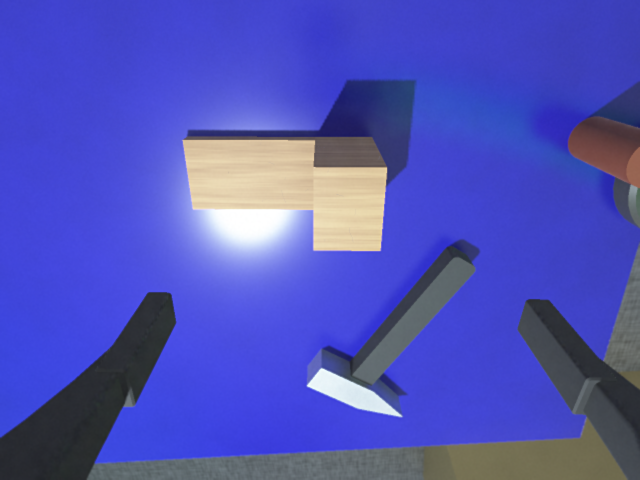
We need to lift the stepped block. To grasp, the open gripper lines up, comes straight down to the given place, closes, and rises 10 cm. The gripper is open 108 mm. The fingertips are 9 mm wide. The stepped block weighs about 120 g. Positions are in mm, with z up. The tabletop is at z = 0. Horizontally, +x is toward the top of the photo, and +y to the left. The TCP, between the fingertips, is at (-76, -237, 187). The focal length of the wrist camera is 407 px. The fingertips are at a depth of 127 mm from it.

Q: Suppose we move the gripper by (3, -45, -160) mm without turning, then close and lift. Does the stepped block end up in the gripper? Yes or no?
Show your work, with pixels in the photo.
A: Open fingertips: (320, 158) and (483, 161)
Their height above the table: 26 mm
Way in: a finger hits the stepped block at (318, 170).
Answer: No

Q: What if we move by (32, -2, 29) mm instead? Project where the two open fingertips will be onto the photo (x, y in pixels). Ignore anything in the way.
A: (117, 265) and (623, 274)

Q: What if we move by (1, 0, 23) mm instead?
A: (145, 361) and (560, 368)

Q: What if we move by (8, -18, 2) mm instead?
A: (229, 289) and (592, 296)

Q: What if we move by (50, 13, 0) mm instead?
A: (91, 149) and (511, 158)

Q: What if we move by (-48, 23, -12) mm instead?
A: (145, 389) and (421, 394)

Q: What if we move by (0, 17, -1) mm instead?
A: (121, 305) and (464, 312)
